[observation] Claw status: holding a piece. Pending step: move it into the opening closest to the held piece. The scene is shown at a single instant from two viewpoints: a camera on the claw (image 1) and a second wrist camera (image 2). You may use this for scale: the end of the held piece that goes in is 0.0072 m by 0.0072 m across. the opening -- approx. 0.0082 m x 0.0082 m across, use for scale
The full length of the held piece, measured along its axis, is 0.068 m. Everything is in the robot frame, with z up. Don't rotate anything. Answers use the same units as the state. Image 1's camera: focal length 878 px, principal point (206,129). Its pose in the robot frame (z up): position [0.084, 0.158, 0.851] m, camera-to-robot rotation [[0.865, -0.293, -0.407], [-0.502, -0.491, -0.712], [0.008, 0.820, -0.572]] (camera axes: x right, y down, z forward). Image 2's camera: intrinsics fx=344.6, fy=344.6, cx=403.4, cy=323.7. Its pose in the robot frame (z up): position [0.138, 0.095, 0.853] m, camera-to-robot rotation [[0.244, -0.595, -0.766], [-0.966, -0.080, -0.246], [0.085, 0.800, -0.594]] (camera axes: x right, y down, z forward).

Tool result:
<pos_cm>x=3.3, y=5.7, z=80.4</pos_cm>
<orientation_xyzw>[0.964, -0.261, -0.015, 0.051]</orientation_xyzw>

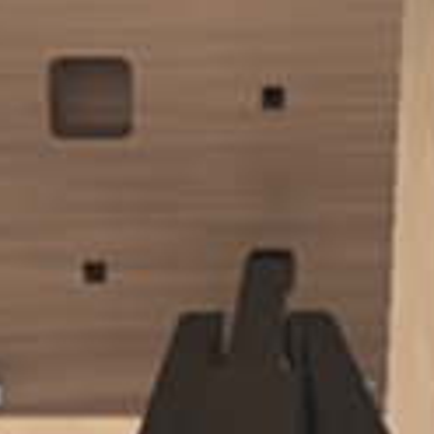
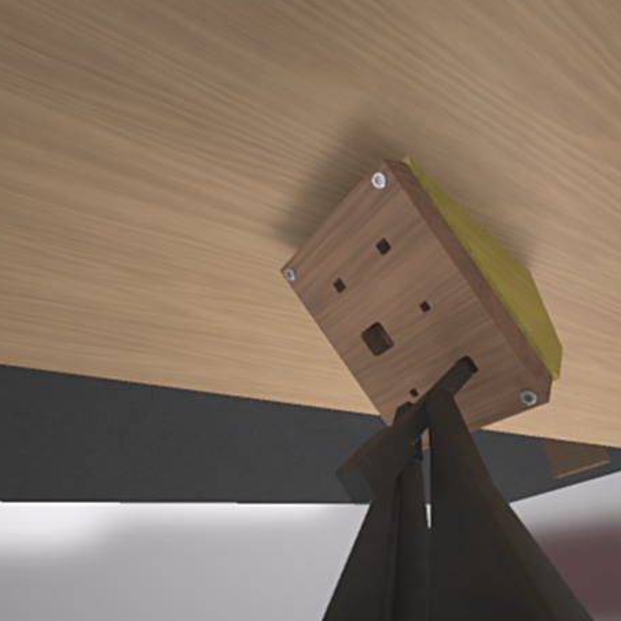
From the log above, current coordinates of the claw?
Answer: x=3.3, y=5.7, z=80.4
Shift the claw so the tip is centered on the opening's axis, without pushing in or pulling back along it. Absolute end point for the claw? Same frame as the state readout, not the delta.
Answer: x=3.4, y=5.6, z=80.4
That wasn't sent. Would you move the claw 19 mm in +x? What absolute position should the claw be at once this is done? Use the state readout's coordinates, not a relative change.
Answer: x=5.2, y=5.7, z=80.4
